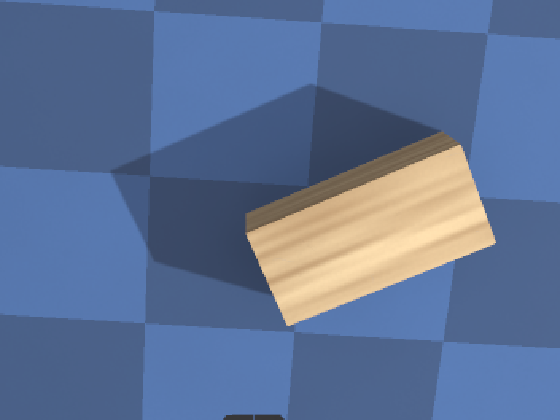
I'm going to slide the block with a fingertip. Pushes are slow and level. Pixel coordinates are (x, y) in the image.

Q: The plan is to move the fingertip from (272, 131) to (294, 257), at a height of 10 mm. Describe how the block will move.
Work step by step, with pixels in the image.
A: In the image, it goes mostly down.
The center of mass is at (365, 227).
The push's line passes left of the center of mass.
Pushing down, left of the center of mass, turns it counterclockwise.
Answer: It slides, and turns counterclockwise by about 35° (seen from above).
